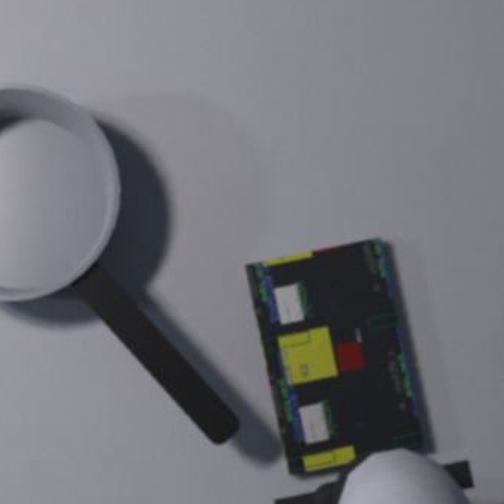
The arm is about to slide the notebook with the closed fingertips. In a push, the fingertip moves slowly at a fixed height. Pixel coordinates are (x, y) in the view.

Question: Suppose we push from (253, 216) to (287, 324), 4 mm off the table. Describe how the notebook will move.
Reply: It slides, and turns counterclockwise by about 10° (seen from above).

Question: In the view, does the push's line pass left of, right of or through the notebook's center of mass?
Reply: Left of it

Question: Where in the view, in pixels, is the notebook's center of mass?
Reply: (333, 355)

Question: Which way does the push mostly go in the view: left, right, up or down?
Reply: down
